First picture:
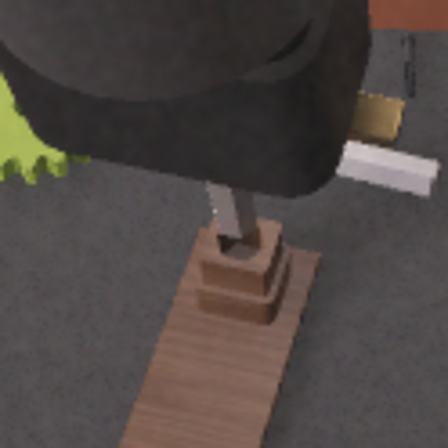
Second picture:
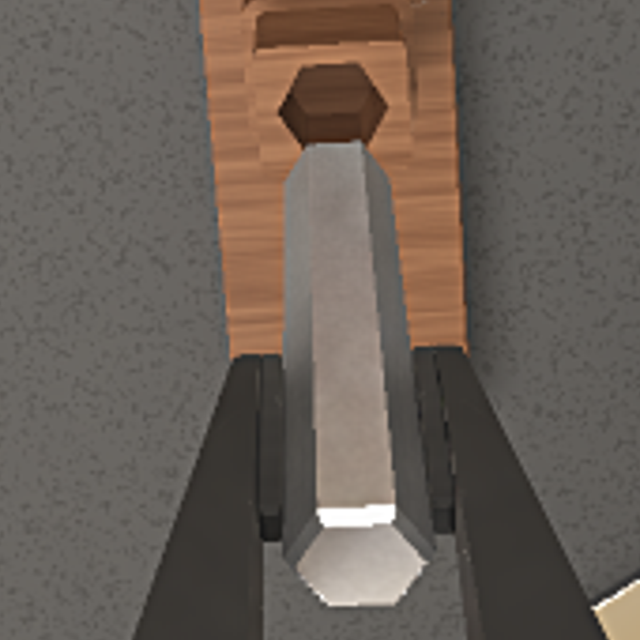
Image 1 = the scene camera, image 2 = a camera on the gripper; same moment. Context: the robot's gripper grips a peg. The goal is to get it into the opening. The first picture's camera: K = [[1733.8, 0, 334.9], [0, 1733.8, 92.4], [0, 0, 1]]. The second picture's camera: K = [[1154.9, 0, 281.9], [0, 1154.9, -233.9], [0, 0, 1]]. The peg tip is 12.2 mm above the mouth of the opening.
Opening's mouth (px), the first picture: (240, 241)
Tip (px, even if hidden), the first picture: (236, 220)
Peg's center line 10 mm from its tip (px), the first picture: (232, 203)
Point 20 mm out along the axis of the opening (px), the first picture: (237, 196)
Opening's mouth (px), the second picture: (333, 109)
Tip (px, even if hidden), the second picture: (336, 176)
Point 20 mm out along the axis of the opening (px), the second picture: (339, 197)
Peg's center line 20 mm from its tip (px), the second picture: (344, 316)
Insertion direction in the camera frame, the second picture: [0.01, -0.17, 0.98]
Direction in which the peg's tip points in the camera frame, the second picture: [0.00, -0.34, 0.94]
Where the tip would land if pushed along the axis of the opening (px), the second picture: (332, 124)
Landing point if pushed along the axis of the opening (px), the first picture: (238, 246)
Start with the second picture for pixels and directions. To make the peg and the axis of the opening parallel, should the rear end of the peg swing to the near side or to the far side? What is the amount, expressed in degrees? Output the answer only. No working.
Near side, 10 deg
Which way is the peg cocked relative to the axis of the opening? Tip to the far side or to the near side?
Near side
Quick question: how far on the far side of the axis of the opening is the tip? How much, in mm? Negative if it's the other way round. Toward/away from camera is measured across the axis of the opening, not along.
+2.0
